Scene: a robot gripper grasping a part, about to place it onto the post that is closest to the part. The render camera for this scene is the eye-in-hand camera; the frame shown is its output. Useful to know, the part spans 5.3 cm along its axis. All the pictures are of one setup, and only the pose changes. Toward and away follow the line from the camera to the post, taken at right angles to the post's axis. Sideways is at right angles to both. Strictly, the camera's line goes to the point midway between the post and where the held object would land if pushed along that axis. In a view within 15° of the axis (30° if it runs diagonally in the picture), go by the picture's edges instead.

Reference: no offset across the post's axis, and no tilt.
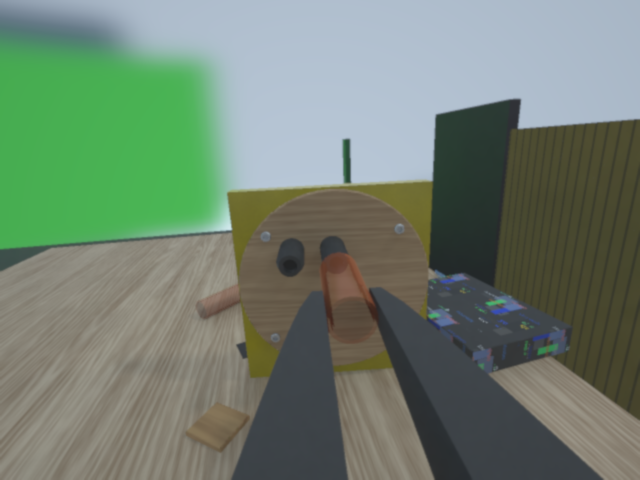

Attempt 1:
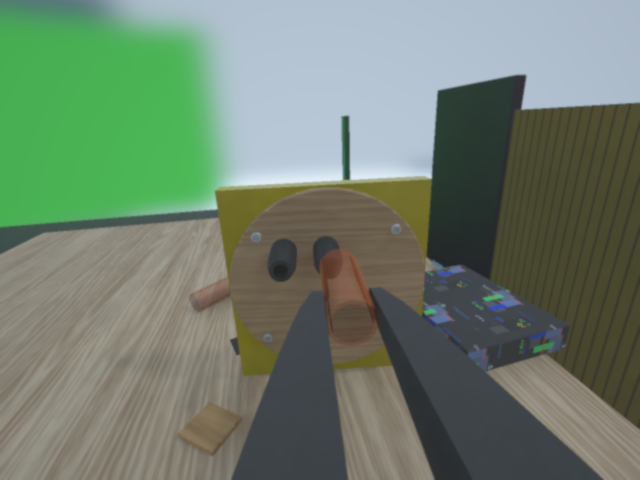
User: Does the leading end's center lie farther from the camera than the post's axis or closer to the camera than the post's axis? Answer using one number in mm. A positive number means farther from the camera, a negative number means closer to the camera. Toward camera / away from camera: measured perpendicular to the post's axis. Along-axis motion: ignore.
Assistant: -1.5
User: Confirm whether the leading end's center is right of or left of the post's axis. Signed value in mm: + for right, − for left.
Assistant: 4.9
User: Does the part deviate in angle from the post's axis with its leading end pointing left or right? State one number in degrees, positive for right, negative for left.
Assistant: 0
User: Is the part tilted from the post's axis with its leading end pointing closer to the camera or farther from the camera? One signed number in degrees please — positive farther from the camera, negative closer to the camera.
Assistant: 0
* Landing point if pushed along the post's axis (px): [337, 264]
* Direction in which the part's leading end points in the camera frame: [-0.04, -0.33, 0.94]

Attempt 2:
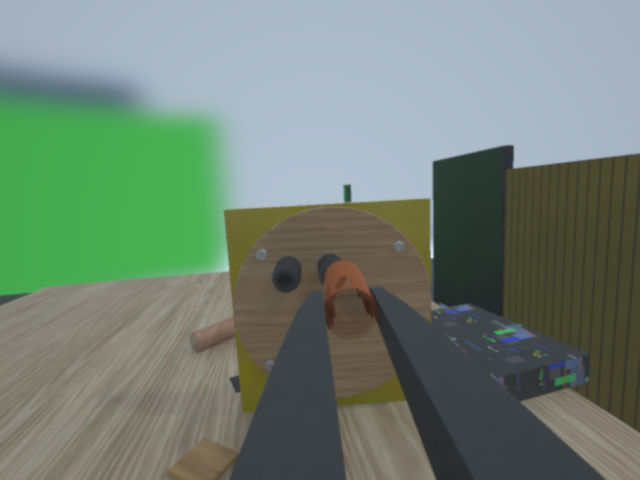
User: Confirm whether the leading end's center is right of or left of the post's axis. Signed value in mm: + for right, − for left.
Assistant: 4.5
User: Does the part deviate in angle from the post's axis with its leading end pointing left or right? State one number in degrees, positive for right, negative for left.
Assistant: 3
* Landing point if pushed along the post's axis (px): [342, 277]
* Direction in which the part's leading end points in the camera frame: [0.02, -0.13, 0.99]

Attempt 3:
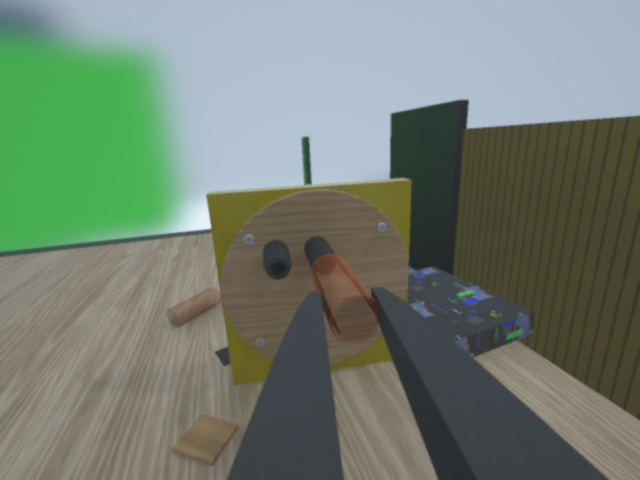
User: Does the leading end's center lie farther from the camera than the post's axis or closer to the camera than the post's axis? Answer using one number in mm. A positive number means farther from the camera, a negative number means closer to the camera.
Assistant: 0.1
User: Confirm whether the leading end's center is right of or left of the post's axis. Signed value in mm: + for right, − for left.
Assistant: -0.1
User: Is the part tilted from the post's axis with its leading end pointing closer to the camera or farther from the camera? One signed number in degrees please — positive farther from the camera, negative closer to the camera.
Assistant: 1
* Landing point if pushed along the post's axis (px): [325, 264]
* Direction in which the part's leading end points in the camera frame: [-0.17, -0.26, 0.95]

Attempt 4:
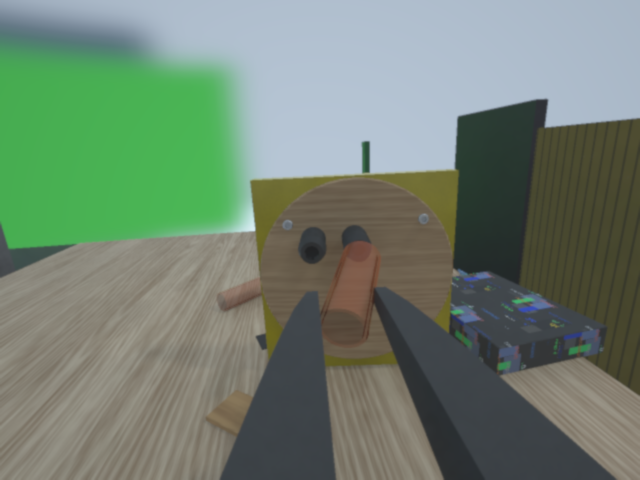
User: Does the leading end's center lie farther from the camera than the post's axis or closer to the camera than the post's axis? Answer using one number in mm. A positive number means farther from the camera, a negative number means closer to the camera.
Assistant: -0.1
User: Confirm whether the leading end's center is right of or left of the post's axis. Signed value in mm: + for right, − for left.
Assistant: 0.0
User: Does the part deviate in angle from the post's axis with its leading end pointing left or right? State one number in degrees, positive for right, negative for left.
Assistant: 18
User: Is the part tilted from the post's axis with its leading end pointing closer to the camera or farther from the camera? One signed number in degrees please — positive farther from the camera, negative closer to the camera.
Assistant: -9
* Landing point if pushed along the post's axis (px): [359, 251]
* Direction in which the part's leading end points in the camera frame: [0.25, -0.48, 0.84]
